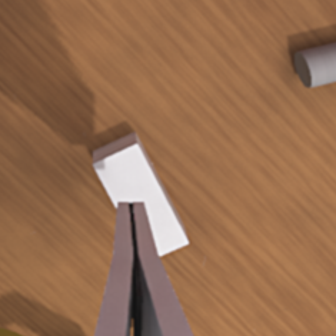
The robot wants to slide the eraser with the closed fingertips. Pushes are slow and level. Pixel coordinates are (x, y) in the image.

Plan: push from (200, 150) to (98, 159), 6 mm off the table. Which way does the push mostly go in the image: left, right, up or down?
left

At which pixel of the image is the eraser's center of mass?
(140, 196)

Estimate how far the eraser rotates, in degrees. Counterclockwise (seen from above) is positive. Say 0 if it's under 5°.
45
